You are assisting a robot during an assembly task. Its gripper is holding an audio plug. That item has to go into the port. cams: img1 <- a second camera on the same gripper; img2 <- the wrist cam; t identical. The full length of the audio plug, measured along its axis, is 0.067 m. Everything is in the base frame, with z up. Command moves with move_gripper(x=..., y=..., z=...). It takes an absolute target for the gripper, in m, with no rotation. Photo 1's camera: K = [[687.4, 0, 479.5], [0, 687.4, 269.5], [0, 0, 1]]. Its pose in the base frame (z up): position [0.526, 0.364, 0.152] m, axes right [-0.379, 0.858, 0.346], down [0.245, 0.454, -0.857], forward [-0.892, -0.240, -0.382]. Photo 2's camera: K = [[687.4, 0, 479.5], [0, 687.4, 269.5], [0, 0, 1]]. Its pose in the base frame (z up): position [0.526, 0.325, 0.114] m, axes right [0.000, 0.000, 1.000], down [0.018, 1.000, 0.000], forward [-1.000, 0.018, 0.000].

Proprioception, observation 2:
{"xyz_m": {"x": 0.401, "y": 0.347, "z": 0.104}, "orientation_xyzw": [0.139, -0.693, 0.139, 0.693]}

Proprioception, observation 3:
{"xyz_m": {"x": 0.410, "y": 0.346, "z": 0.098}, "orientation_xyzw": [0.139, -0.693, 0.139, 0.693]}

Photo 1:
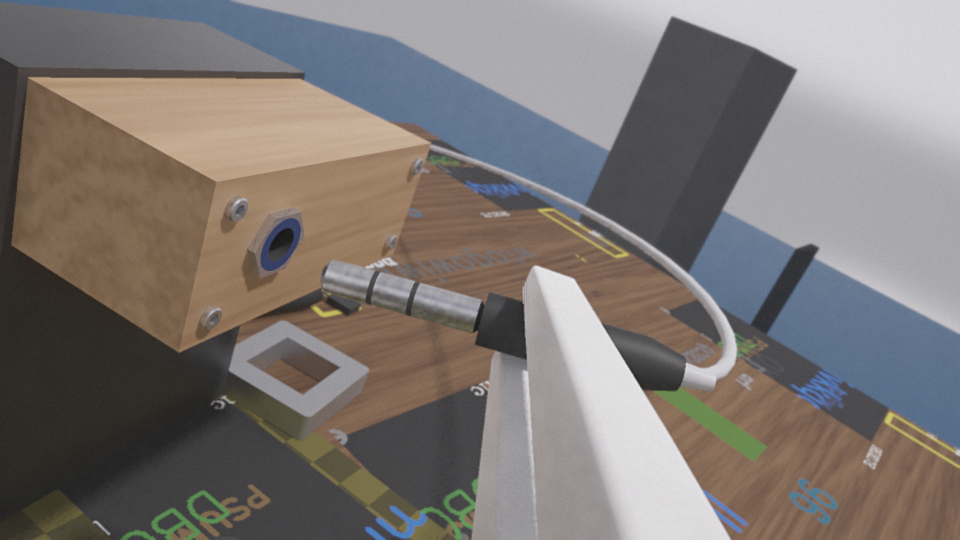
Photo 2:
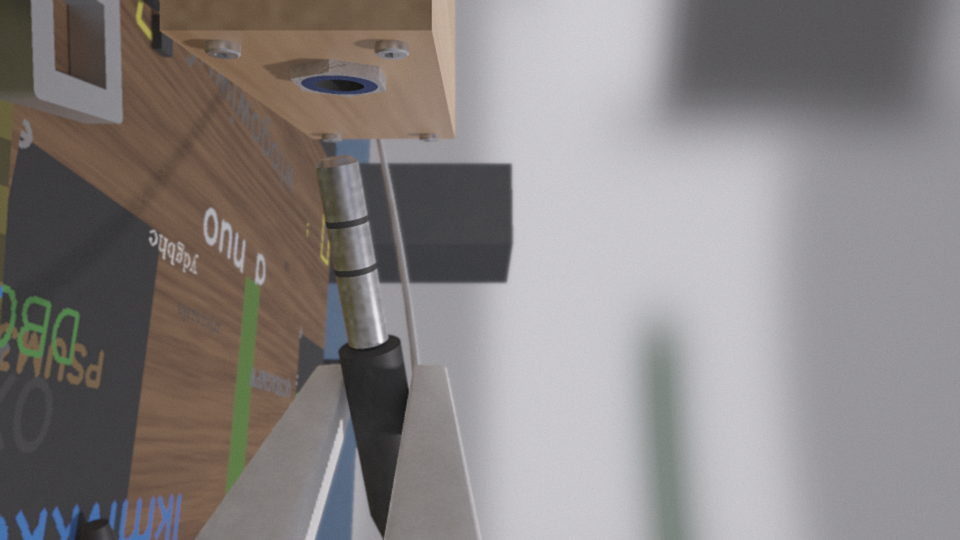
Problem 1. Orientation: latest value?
[0.139, -0.693, 0.139, 0.693]
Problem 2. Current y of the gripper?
0.346
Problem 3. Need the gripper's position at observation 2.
{"x": 0.401, "y": 0.347, "z": 0.104}
